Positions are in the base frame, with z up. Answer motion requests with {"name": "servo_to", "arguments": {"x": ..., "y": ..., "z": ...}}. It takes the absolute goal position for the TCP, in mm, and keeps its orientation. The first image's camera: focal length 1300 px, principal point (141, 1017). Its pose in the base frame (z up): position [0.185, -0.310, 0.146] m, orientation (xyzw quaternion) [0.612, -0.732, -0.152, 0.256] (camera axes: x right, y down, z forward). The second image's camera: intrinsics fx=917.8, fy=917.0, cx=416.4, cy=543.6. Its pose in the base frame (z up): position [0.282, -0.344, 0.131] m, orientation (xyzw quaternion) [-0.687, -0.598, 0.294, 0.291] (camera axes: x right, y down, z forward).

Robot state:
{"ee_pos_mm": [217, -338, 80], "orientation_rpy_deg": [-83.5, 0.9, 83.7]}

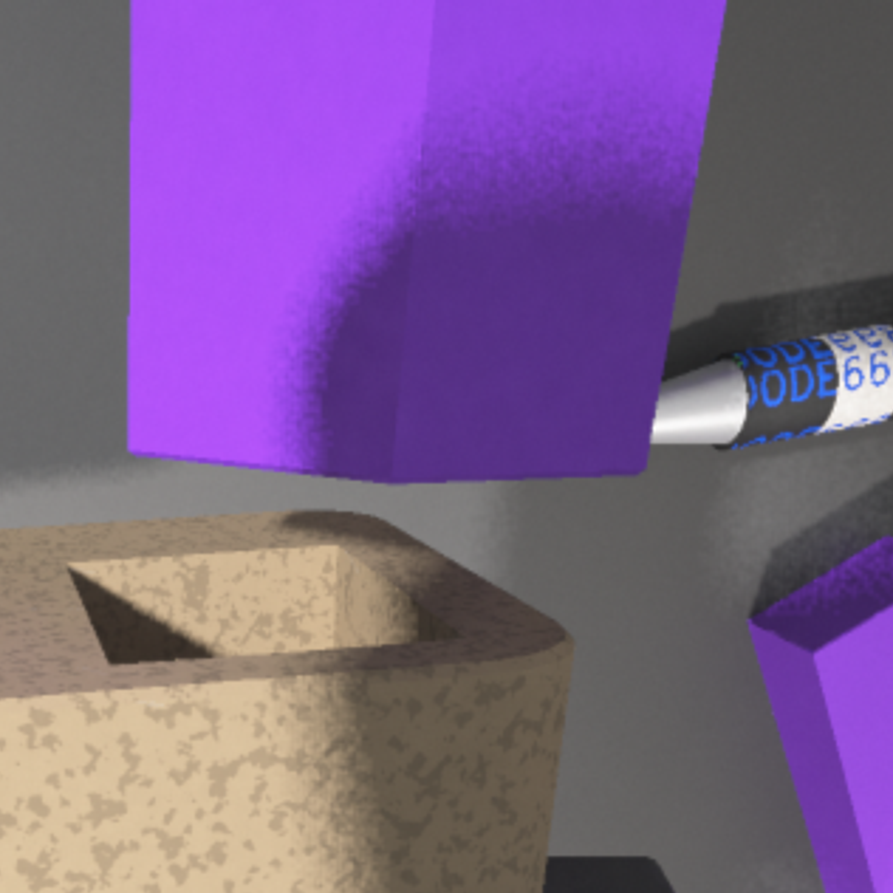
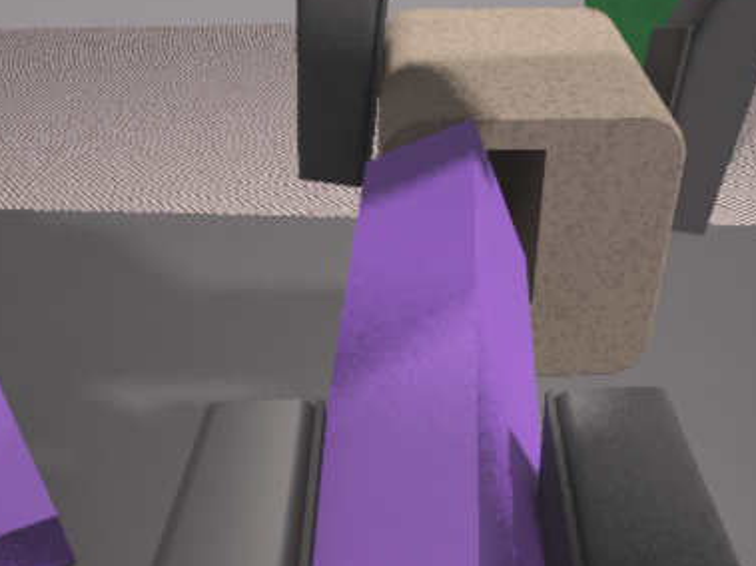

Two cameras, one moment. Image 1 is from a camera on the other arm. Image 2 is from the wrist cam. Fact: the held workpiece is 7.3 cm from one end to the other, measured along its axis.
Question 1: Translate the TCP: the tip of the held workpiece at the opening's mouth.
{"name": "servo_to", "arguments": {"x": 211, "y": -333, "z": 74}}

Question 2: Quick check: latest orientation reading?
[-83.5, 0.9, 83.7]
